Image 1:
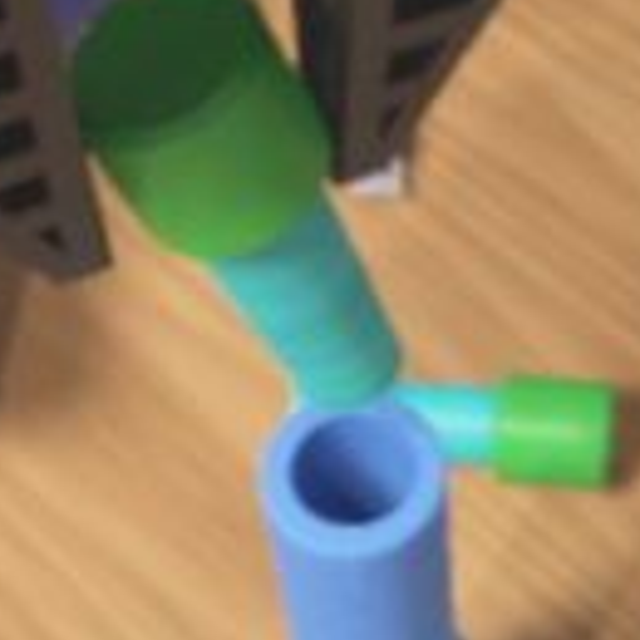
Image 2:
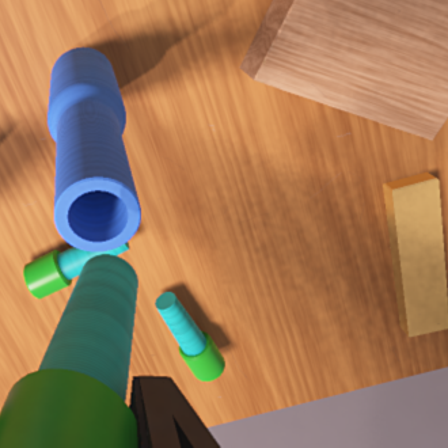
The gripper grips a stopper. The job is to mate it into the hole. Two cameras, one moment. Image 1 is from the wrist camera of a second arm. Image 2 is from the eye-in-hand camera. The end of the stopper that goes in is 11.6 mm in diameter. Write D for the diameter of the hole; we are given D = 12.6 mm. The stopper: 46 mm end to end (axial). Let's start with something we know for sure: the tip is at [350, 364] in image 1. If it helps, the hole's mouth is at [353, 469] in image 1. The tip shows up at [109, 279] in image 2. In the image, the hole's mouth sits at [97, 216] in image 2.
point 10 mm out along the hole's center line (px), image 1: [346, 416]
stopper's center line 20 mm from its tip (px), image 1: [274, 242]
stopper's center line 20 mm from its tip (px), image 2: [86, 363]
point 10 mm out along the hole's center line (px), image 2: [101, 245]
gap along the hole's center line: 19.1 mm
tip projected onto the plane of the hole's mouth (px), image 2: [101, 218]
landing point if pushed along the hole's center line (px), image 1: [362, 469]
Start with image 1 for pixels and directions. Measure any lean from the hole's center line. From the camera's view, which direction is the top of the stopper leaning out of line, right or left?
Left
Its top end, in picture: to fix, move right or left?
right
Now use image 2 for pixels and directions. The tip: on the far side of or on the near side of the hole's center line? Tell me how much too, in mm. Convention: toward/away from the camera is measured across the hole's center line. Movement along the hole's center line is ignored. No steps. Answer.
0.5 mm to the far side
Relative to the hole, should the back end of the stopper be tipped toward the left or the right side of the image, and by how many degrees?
Toward the right side, 13 degrees
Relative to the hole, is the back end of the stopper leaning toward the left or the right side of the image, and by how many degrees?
Toward the left side, 13 degrees
